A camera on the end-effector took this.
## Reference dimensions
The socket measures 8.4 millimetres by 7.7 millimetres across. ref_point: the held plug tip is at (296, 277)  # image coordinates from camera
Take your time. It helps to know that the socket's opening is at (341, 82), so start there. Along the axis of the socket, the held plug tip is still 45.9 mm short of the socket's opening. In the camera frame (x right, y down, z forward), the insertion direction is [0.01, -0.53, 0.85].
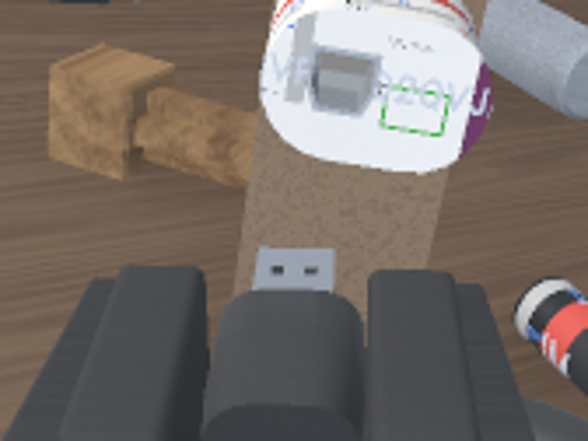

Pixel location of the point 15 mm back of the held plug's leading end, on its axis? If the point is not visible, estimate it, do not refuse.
(290, 347)
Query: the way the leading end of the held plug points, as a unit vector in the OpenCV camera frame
[0.01, -0.53, 0.85]
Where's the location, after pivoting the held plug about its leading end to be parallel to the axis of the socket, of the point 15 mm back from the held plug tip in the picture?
(290, 347)
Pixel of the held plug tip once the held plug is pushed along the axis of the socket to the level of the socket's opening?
(309, 131)
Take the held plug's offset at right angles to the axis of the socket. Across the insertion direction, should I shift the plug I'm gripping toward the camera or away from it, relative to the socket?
I should shift it toward the camera.
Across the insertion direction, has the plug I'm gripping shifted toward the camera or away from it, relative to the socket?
It has shifted away from the camera.
